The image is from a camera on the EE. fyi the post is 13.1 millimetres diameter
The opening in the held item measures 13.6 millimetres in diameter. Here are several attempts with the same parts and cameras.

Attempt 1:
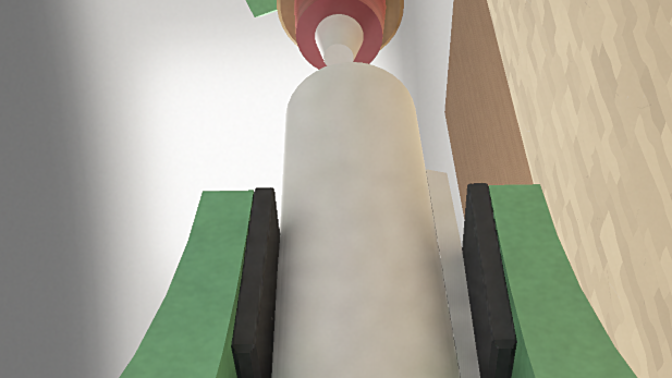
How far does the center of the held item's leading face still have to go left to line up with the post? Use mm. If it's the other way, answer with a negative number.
+1.7
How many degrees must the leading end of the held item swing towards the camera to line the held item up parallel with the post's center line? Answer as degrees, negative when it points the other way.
+1.4
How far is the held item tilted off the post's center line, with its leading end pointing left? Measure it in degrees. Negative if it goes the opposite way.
+2.1
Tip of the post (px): (338, 57)

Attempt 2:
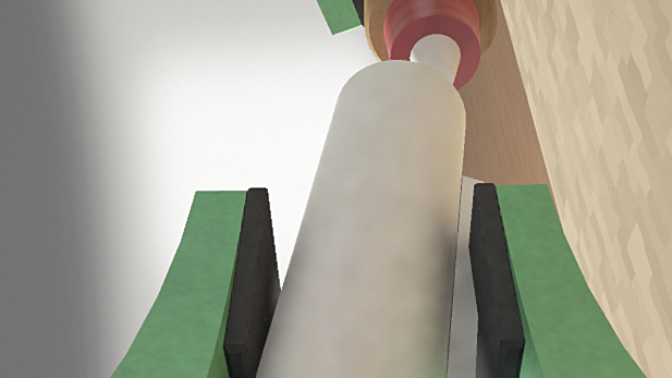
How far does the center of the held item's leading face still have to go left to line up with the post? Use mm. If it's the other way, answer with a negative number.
-5.1
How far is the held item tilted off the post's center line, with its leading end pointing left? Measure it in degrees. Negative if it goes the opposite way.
-7.9
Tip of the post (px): (438, 79)

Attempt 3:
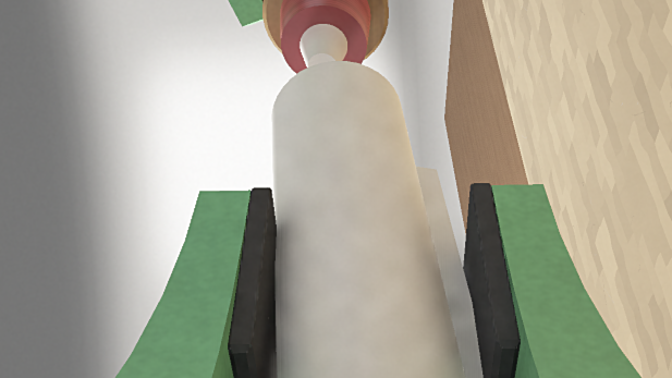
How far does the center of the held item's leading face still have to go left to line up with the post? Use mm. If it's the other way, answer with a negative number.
+2.1
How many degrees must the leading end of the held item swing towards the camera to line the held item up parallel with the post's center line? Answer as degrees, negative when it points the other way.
+0.6
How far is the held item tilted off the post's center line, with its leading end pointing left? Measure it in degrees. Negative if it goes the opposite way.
+5.1
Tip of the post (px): (322, 66)

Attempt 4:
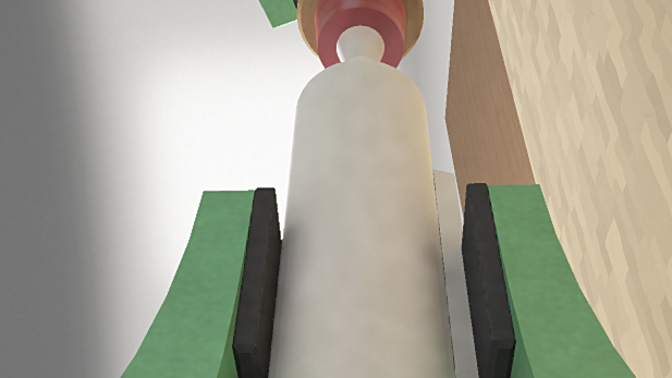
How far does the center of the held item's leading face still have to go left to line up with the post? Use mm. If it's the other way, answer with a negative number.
0.0
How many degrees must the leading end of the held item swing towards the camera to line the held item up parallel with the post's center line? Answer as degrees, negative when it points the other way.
0.0
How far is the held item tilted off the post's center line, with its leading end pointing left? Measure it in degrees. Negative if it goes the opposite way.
0.0
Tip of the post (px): (360, 68)

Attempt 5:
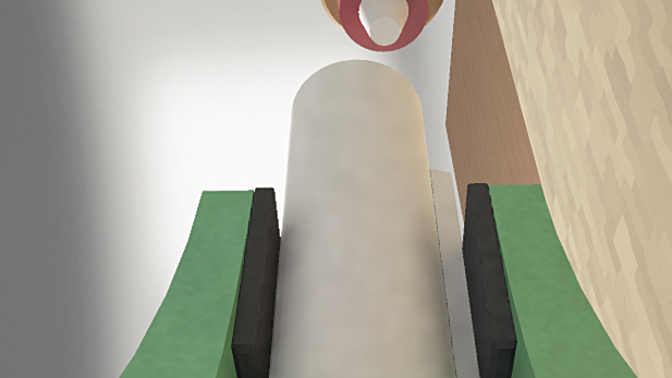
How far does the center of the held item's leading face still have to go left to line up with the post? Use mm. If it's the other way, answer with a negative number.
-3.7
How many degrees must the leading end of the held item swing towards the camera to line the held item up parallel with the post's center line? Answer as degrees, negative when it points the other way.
-0.6
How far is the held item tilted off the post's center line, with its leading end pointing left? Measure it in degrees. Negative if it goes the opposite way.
+0.8
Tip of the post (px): (384, 31)

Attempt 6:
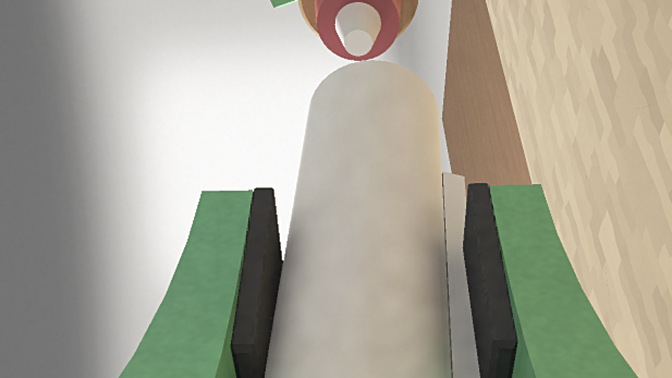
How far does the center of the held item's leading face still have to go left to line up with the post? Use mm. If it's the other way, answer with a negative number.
+1.9
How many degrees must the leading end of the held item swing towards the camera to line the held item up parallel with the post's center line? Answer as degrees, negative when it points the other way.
+0.2
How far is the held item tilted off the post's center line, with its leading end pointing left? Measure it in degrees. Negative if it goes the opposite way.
-2.6
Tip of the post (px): (358, 43)

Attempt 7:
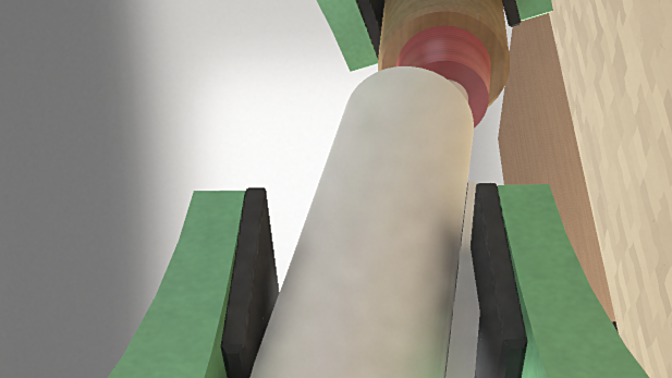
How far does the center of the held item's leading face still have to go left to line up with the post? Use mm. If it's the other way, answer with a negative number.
-4.4
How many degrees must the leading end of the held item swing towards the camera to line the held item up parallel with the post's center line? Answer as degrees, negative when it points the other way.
+1.4
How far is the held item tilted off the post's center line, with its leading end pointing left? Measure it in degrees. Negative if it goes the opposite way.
-5.3
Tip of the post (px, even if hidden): (443, 124)

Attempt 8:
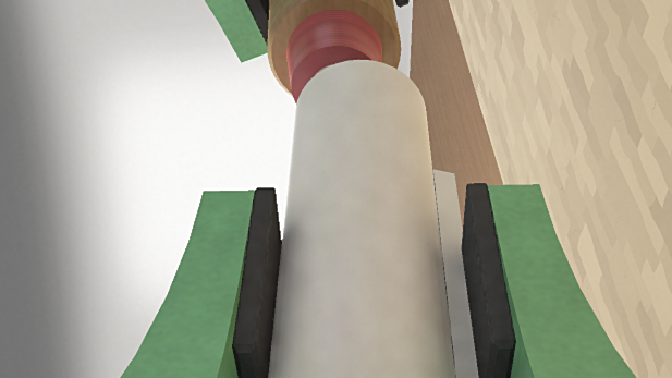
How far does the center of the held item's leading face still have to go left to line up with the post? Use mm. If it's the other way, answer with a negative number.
+2.7
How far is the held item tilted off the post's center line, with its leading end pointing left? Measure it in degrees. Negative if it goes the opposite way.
-3.1
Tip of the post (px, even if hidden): (338, 110)
